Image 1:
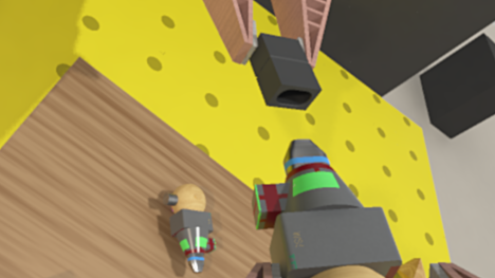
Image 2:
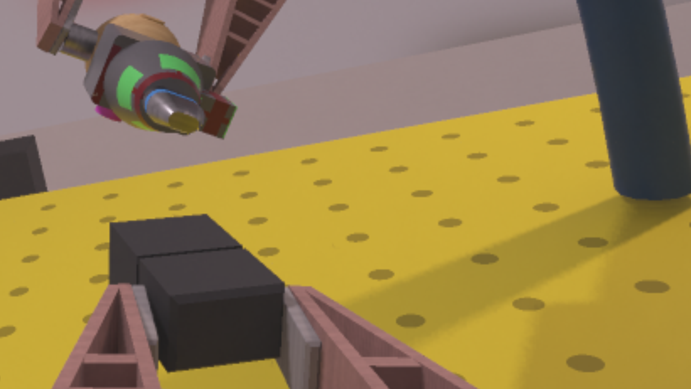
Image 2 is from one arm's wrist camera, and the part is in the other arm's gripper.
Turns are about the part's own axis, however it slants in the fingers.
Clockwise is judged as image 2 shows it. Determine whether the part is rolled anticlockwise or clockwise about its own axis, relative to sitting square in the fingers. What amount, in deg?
Anticlockwise, 5.7°
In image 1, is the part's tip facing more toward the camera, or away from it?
Away
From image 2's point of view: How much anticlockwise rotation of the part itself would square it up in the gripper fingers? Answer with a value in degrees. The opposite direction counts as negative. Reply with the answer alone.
-5.7
